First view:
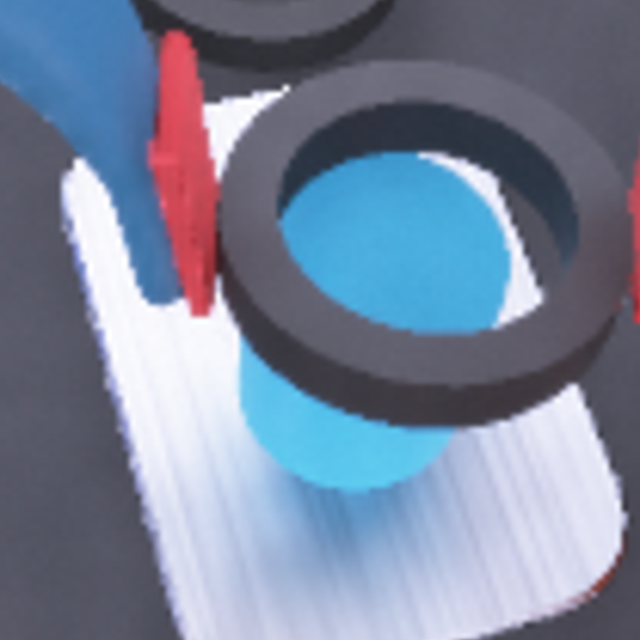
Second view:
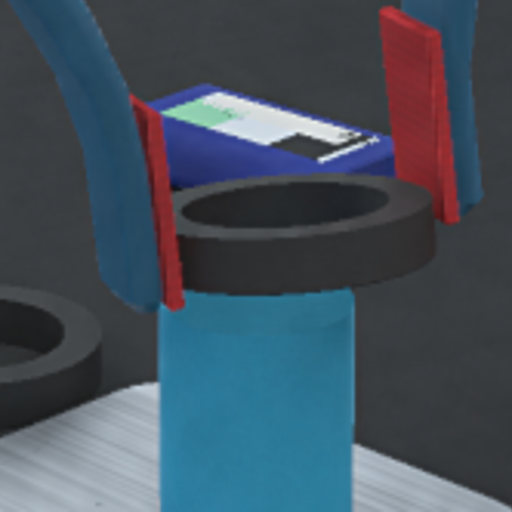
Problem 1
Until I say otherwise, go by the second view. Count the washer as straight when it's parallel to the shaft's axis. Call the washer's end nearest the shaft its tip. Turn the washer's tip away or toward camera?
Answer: away
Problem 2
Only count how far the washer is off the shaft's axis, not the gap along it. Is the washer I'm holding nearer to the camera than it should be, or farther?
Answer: It's nearer than it should be.
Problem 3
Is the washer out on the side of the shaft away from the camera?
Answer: No
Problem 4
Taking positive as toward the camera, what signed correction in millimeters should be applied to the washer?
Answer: -1.4 mm
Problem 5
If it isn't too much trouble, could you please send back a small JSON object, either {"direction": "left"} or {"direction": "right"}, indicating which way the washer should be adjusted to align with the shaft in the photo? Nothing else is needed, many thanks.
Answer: {"direction": "left"}
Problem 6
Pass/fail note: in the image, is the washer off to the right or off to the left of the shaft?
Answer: Off to the right
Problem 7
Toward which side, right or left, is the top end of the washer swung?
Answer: left
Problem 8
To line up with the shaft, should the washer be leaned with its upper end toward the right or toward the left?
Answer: Its upper end should be leaned toward the right.
